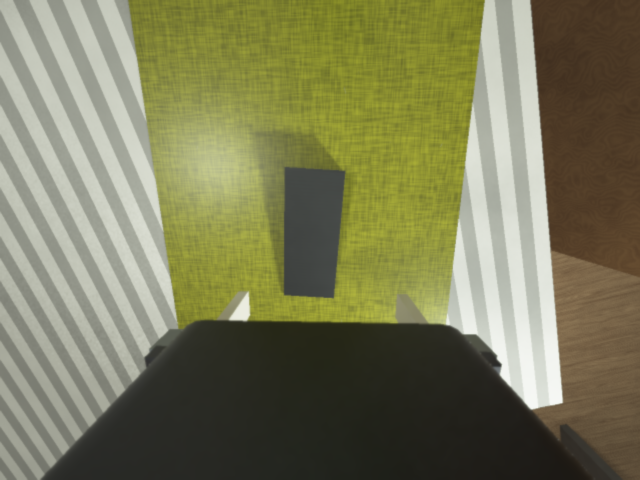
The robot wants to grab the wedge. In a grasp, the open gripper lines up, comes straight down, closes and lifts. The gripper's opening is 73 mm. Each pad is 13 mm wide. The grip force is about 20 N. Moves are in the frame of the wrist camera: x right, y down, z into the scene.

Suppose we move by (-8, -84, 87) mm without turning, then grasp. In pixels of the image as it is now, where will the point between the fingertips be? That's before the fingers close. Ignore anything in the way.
(312, 178)

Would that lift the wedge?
Yes
